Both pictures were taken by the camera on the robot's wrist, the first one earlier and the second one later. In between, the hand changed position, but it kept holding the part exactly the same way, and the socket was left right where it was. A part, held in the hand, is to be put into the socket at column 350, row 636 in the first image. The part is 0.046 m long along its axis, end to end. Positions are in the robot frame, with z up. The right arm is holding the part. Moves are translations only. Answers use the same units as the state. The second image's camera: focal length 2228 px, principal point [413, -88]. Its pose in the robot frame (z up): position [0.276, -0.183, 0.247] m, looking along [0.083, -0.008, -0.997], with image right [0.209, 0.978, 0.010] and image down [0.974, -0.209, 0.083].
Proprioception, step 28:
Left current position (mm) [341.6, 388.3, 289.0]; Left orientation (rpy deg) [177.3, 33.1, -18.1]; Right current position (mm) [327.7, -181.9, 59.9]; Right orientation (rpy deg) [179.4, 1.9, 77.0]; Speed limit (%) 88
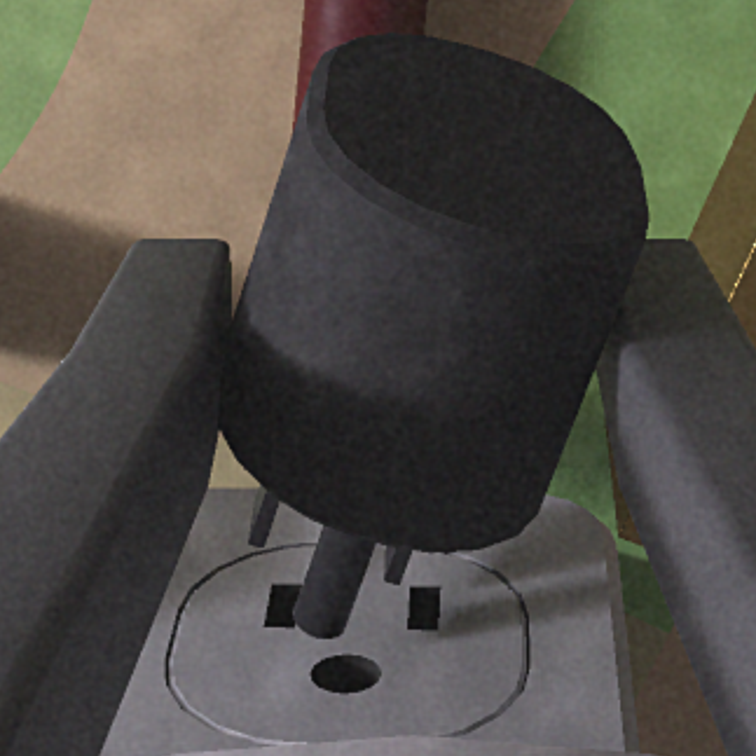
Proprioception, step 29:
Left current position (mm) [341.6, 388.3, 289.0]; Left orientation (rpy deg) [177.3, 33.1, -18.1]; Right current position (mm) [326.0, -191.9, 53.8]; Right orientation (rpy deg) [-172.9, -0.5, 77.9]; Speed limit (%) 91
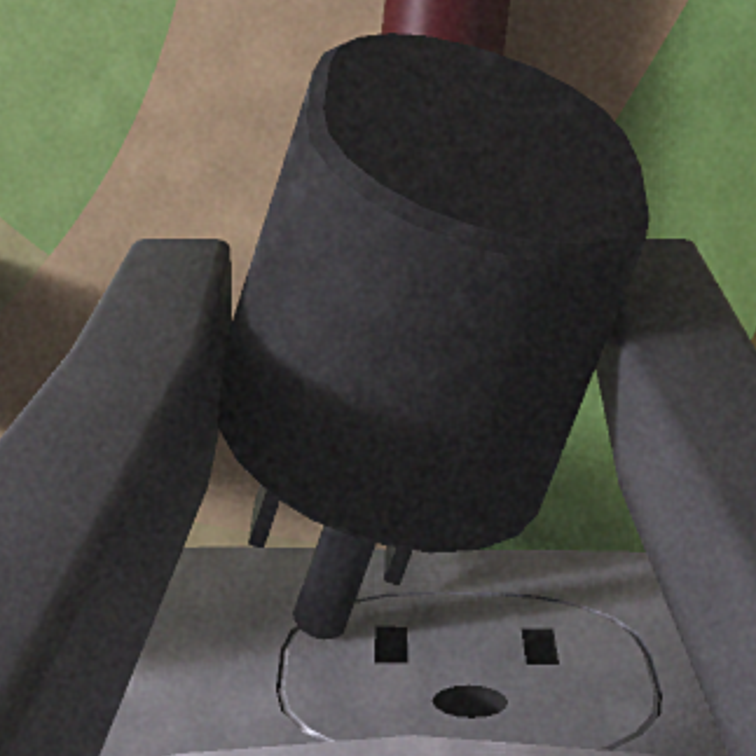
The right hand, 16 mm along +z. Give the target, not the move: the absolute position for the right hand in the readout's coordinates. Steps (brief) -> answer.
Now at [326.0, -191.9, 53.8]
Move by [0.0, 0.0, 16.0]
x: 326.0 + 0.0 = 326.0
y: -191.9 + 0.0 = -191.9
z: 53.8 + 16.0 = 69.8
Answer: [326.0, -191.9, 69.8]
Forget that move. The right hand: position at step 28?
[327.7, -181.9, 59.9]
